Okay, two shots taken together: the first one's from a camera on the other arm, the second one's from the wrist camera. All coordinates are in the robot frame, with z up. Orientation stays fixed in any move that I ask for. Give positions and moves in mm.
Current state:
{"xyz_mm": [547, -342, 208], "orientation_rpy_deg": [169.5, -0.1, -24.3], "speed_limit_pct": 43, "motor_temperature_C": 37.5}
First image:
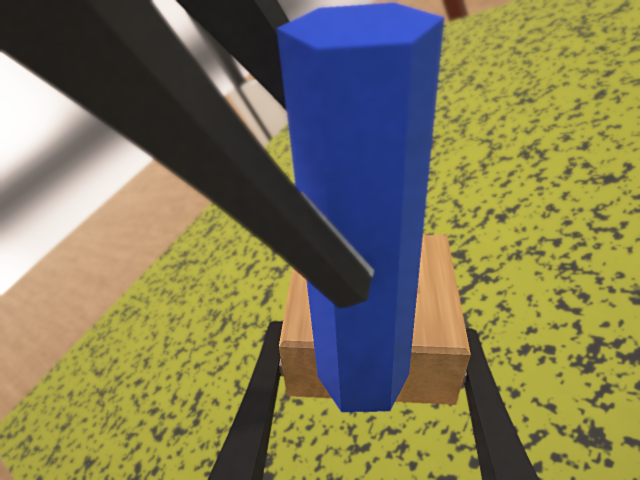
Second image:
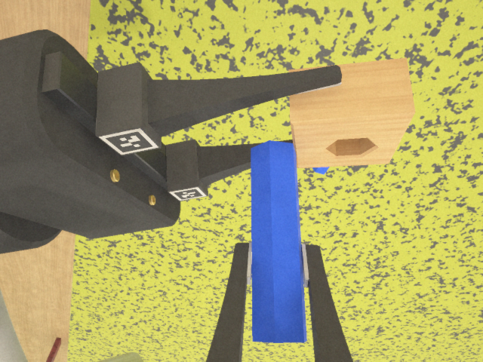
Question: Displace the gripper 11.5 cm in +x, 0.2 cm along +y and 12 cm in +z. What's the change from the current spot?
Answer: [115, 2, 120]
